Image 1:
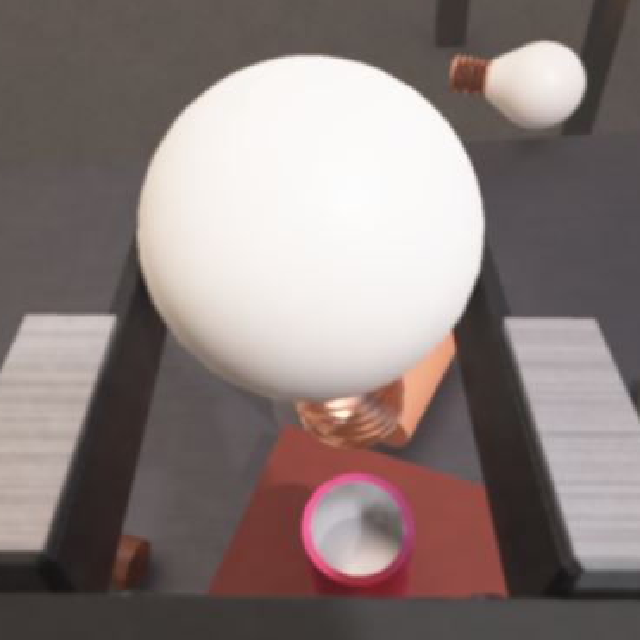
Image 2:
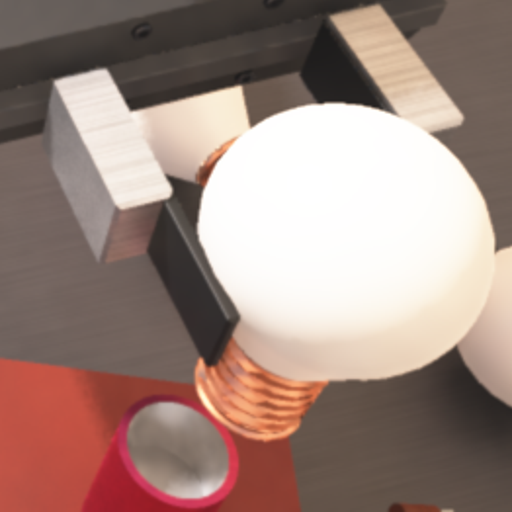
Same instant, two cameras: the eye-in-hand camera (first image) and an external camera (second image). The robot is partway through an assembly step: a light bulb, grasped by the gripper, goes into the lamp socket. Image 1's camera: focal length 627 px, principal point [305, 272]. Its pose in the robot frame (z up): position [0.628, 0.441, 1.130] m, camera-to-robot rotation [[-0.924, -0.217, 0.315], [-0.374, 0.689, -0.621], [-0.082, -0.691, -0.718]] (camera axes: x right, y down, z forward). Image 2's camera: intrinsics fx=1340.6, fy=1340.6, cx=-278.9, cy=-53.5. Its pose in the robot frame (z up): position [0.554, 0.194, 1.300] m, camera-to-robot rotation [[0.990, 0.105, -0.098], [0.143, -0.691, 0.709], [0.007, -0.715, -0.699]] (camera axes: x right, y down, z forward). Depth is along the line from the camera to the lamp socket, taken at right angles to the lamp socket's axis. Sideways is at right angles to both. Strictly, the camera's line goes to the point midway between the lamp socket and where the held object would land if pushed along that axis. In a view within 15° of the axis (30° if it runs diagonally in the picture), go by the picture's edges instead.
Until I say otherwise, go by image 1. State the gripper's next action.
Swing the light bulb's upper end 5.5 degrees right and 3.3 degrees away from the camera, pivoting on its lower end. Move the light bulb 9.8 mm towards the camera. Then guide it straight in.
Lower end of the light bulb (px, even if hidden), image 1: [352, 401]
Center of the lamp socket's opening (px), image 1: [357, 526]
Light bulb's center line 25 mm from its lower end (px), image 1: [337, 344]
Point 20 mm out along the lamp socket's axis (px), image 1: [355, 495]
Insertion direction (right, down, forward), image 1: [0.08, 0.69, 0.72]
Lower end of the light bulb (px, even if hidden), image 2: [246, 393]
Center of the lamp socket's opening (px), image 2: [177, 449]
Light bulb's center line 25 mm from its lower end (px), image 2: [283, 332]
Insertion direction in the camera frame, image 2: [-0.01, 0.72, 0.70]
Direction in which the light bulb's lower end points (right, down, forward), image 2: [-0.09, 0.76, 0.64]
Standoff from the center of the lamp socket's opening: 49.8 mm
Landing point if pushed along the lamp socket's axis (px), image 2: [193, 484]
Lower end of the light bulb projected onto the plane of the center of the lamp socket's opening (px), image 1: [357, 493]
